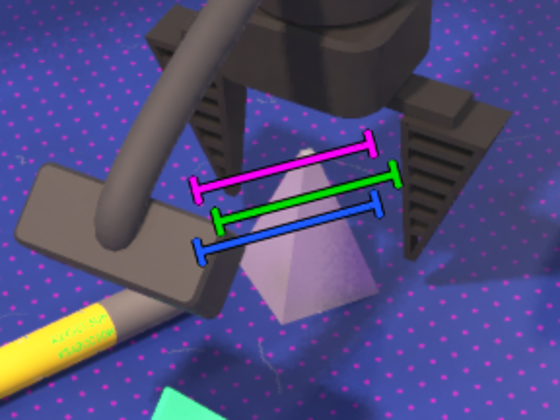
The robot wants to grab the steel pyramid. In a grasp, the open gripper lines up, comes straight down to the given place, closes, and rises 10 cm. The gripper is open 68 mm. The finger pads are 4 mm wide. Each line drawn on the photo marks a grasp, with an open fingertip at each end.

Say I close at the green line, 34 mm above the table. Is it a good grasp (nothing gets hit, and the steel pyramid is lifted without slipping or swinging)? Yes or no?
Yes
